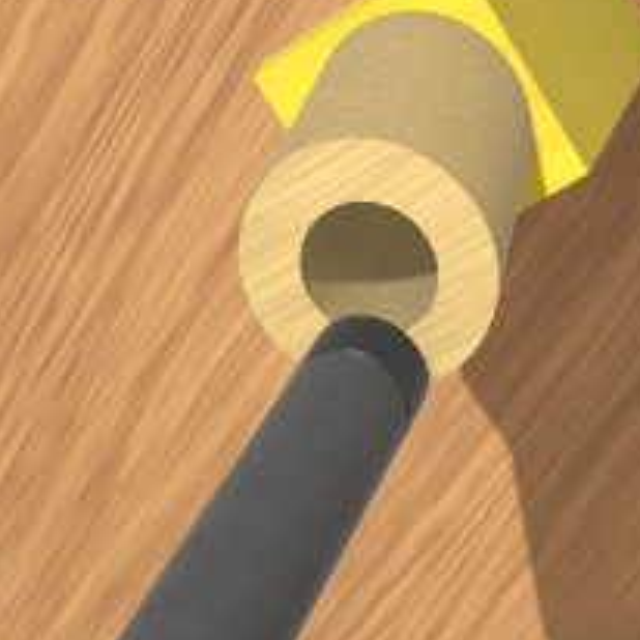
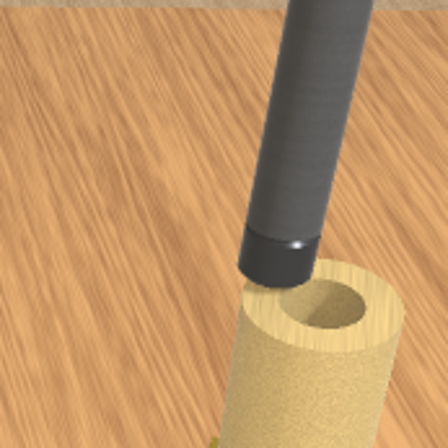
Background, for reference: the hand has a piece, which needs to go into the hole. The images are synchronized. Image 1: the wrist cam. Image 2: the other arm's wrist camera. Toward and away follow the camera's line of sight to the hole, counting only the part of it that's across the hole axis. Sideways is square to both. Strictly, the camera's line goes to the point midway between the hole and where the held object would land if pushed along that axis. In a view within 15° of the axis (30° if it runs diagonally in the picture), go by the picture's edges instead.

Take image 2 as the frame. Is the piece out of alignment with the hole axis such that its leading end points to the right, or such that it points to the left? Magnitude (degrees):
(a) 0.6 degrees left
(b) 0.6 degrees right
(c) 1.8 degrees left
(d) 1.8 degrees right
c
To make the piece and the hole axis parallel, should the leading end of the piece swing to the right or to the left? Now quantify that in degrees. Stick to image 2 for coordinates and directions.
right, 1.8 degrees
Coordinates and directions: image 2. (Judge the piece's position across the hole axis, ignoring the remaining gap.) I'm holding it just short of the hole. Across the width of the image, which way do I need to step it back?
To the right.
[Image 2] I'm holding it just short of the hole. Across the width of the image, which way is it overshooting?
To the left.
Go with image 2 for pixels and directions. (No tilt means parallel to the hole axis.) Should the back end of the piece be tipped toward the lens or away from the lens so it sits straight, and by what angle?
Toward the lens, 7.4°
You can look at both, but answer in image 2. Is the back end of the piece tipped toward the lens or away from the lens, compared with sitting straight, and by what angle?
Away from the lens, 7.4°
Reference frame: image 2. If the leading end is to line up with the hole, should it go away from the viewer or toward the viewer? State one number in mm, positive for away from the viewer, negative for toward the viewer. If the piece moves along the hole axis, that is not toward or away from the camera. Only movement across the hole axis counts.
-4.7
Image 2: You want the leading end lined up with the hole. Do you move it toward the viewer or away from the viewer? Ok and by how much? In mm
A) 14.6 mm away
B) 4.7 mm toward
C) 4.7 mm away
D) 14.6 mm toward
B
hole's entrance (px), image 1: x=369, y=270
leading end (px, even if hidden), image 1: x=372, y=367
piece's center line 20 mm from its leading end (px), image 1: x=312, y=467
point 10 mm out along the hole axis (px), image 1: x=353, y=312
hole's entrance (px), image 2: x=322, y=303
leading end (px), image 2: x=273, y=274
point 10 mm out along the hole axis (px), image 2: x=332, y=250
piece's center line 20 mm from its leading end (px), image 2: x=297, y=159
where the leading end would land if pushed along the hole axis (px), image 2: x=272, y=278
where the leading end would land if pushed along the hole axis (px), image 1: x=373, y=364
